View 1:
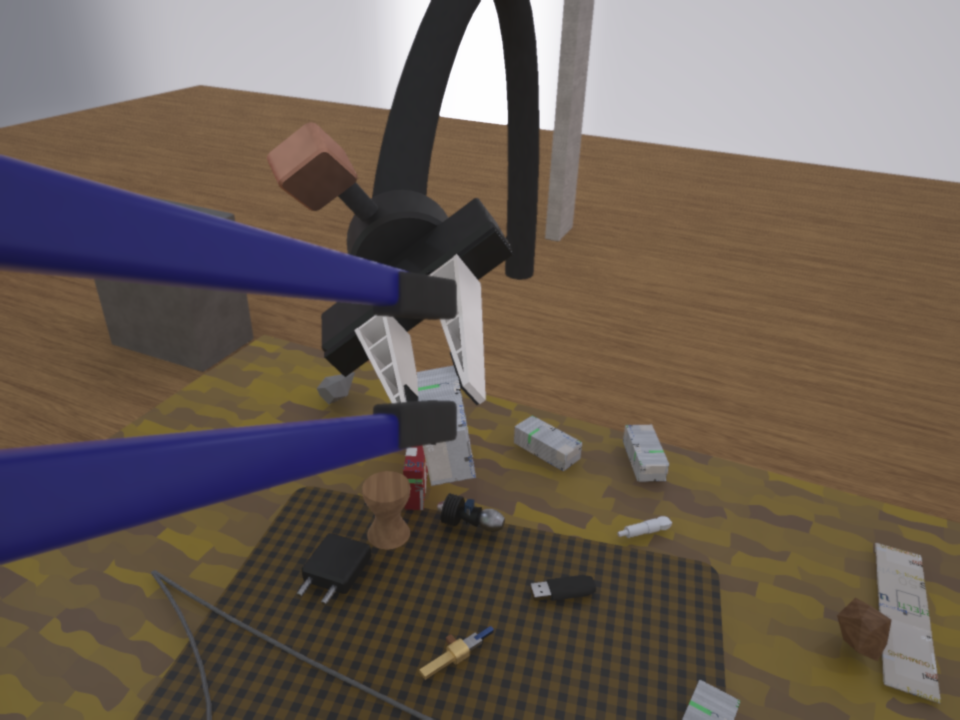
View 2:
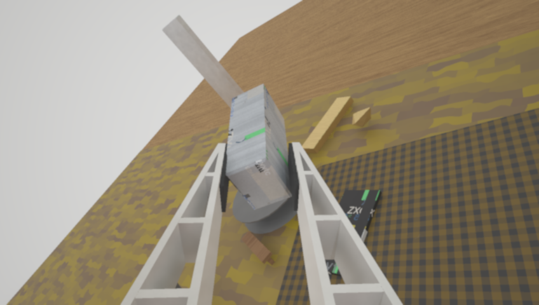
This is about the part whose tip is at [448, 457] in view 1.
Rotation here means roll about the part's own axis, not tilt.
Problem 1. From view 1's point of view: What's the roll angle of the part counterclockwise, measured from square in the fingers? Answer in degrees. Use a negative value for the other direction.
-27

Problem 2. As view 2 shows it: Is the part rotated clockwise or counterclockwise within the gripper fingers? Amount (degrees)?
counterclockwise, 27 degrees
